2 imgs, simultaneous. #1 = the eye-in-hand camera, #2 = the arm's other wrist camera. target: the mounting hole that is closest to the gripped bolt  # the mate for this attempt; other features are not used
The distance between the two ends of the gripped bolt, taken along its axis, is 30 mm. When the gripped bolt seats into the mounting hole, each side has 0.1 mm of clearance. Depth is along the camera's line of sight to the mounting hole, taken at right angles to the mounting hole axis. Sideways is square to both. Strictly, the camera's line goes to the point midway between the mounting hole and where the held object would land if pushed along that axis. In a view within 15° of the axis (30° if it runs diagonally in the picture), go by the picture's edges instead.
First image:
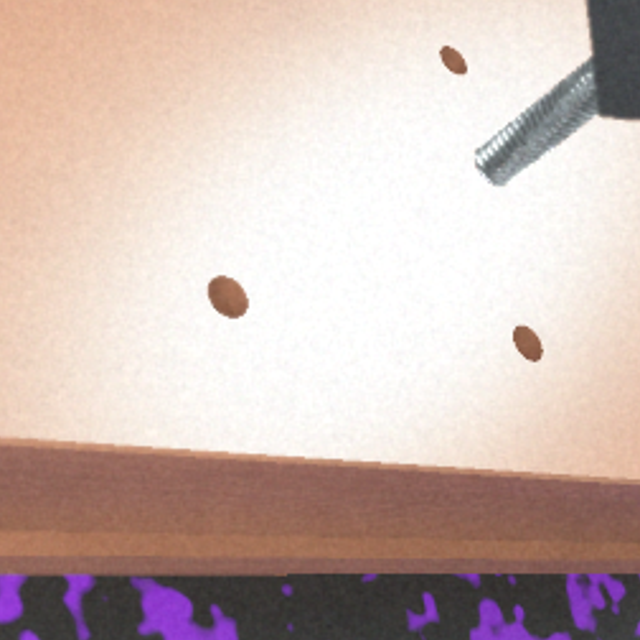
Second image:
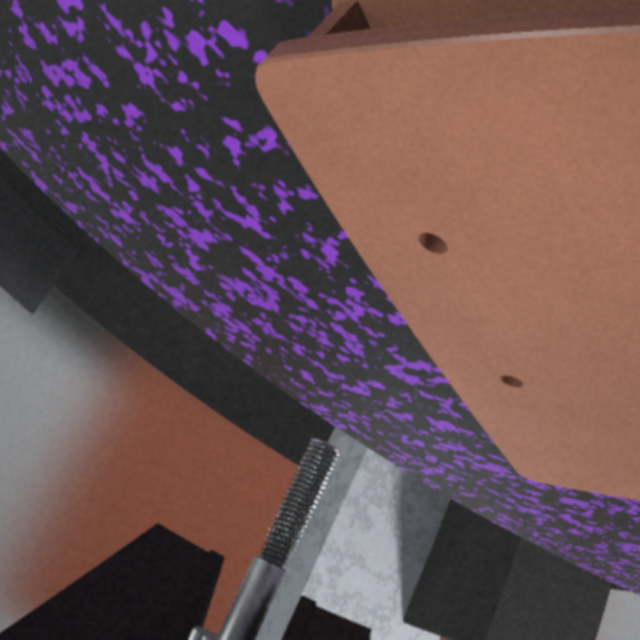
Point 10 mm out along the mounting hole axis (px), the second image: (401, 305)
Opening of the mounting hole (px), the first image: (228, 297)
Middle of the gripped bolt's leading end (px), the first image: (490, 167)
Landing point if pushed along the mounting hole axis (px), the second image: (419, 258)
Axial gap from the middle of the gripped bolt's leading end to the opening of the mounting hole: 28.8 mm
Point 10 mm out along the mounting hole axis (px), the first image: (299, 238)
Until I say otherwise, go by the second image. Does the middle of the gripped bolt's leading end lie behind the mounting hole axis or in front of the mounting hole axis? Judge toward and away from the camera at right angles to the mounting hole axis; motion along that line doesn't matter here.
Behind
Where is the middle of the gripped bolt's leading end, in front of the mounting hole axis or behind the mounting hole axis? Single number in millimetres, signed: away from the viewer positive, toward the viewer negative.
5.2
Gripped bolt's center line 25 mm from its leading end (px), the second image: (238, 633)
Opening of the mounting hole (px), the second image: (432, 243)
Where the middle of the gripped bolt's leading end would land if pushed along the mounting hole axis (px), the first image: (269, 341)
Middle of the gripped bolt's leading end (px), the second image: (326, 445)
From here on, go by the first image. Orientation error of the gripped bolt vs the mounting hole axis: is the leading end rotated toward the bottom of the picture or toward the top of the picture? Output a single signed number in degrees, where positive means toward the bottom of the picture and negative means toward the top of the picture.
0
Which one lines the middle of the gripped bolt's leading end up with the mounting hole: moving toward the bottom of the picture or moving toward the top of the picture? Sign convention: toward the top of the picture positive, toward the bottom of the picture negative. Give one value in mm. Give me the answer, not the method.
5.3
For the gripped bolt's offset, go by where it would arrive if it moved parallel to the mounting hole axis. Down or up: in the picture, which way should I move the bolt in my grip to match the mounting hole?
up
